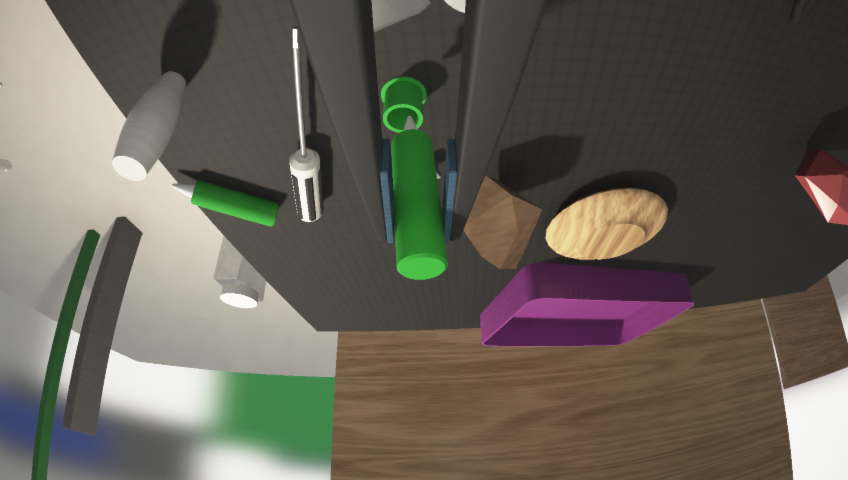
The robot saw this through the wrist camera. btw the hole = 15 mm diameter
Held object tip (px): (409, 117)
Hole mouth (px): (402, 119)
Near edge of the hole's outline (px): (403, 107)
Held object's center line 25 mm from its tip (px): (413, 157)
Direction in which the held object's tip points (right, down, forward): [-0.07, -0.84, 0.54]
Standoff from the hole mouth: 6 mm
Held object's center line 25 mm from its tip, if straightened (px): (408, 159)
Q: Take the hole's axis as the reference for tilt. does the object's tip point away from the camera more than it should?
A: yes
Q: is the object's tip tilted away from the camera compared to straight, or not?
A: yes
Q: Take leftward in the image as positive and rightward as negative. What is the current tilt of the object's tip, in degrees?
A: 4°
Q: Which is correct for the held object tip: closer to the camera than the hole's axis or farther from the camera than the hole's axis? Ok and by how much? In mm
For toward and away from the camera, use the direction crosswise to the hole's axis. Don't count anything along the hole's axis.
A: 7 mm closer
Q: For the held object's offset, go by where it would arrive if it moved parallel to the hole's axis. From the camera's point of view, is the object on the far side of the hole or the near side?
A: The near side
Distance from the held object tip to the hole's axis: 8 mm
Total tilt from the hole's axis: 5 deg
